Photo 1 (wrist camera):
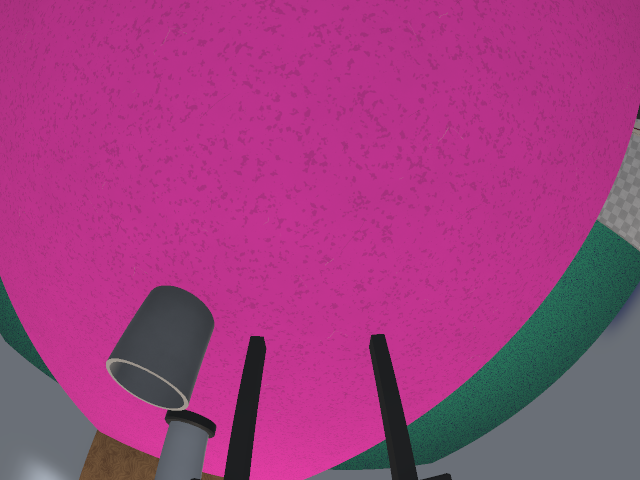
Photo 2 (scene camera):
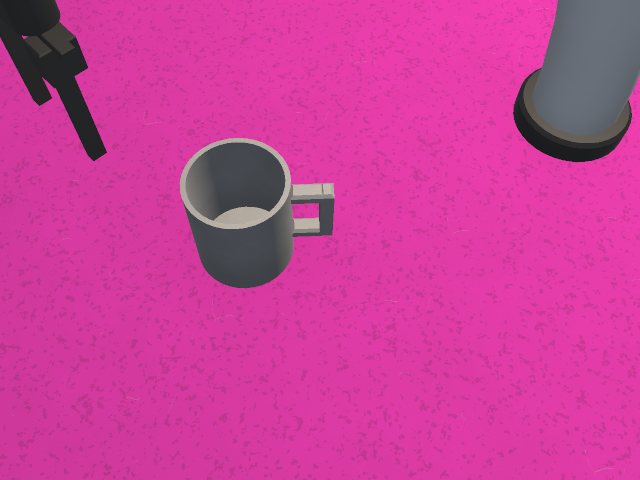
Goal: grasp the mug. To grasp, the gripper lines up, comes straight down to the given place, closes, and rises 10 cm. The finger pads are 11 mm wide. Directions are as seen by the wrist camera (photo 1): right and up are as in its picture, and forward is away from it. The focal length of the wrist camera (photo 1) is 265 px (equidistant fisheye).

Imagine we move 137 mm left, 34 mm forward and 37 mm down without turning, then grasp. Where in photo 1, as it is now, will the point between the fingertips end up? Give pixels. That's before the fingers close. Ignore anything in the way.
(152, 353)

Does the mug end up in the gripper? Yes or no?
Yes

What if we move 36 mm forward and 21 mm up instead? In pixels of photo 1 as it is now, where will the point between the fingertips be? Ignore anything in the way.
(317, 292)

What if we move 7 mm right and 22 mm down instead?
(329, 375)
